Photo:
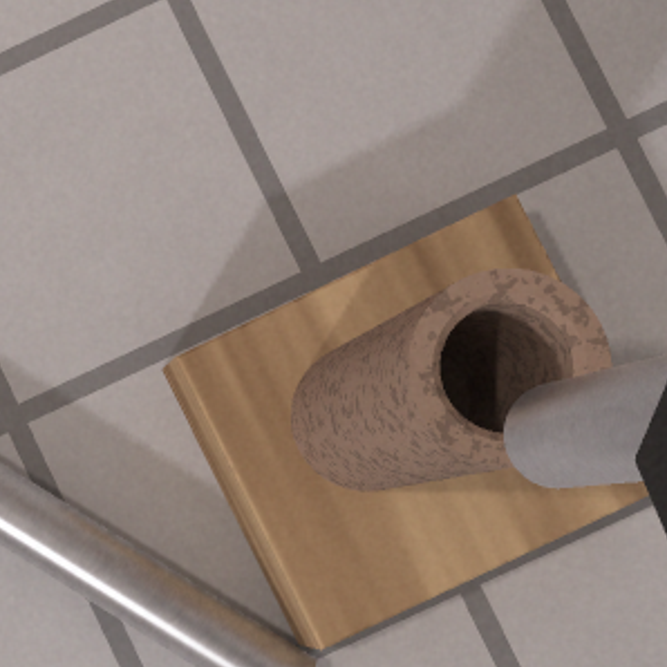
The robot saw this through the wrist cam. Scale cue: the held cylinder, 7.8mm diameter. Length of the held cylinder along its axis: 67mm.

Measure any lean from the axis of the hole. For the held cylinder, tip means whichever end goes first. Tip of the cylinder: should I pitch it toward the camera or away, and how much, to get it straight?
Away, 2°

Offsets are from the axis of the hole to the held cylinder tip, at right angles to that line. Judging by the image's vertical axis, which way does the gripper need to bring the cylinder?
Up

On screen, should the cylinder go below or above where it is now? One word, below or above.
above

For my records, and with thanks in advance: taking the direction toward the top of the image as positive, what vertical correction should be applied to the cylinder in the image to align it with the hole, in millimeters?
+6.0 mm
